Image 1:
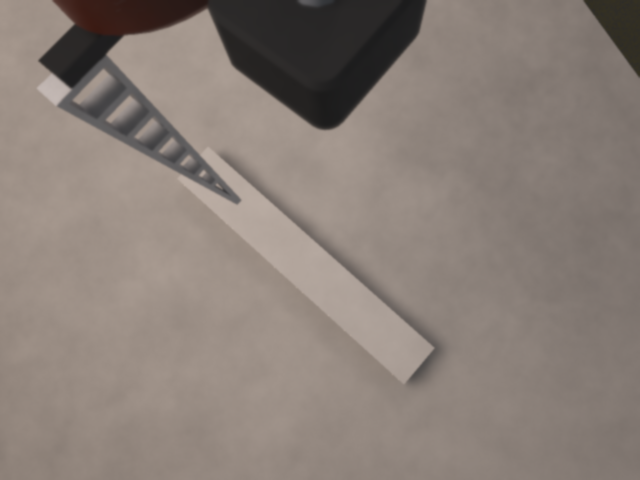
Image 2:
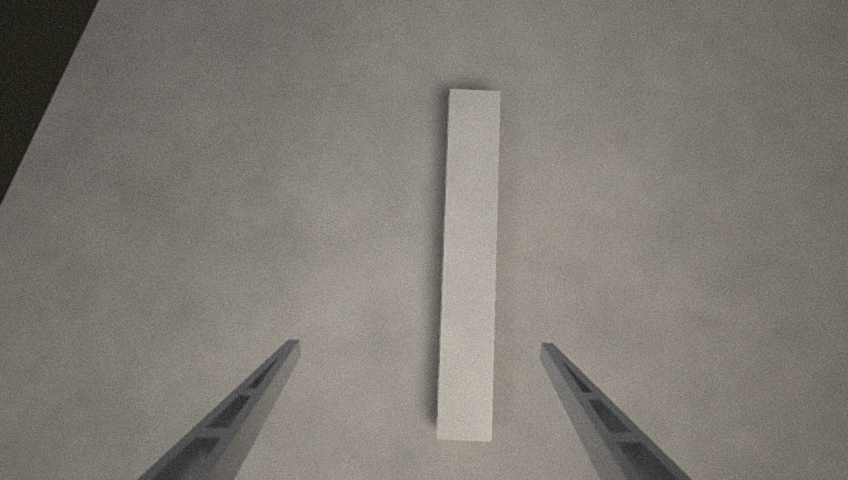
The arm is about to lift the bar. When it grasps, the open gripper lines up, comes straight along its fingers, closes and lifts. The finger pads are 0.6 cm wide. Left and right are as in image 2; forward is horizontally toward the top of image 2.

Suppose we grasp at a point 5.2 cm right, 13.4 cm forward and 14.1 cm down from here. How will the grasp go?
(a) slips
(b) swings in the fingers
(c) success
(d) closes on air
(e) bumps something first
d
